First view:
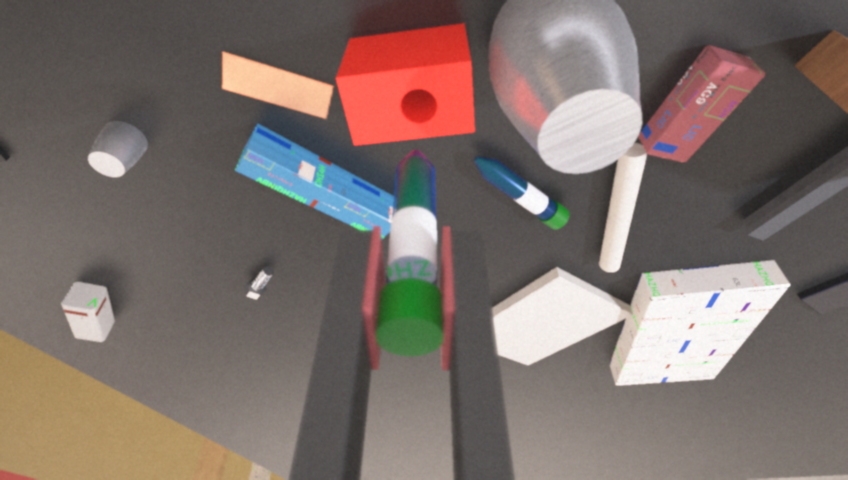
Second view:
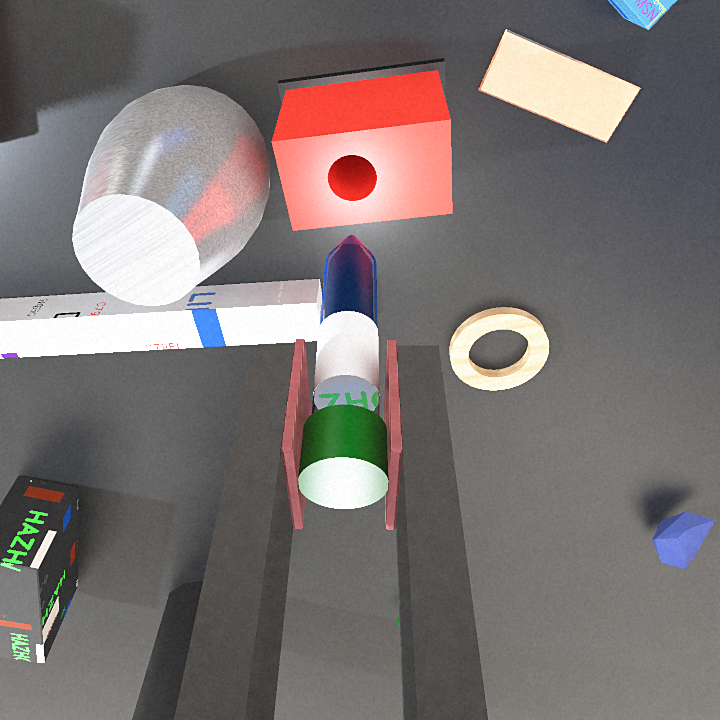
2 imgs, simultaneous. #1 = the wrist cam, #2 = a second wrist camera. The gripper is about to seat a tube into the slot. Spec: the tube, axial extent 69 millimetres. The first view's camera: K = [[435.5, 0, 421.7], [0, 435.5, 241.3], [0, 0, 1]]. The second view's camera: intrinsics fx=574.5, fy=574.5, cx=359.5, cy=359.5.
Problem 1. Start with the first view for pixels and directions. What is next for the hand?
It's lined up and straight, so guide it straight in.
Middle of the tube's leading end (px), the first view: [416, 153]
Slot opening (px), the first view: [418, 106]
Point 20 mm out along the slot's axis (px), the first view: [417, 134]
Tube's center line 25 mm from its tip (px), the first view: [414, 203]
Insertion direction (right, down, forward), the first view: [0.01, -0.70, 0.72]
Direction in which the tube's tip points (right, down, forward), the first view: [0.01, -0.70, 0.72]
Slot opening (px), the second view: [352, 178]
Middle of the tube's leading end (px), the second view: [351, 240]
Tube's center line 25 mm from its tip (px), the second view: [349, 306]
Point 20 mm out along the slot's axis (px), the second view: [350, 215]
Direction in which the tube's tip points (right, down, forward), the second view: [0.01, -0.70, 0.72]
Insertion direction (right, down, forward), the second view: [0.01, -0.70, 0.72]
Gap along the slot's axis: 31.4 mm
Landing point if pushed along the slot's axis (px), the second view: [353, 178]
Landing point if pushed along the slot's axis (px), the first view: [417, 106]
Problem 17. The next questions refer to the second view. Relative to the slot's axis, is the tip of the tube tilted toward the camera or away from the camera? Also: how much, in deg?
0°
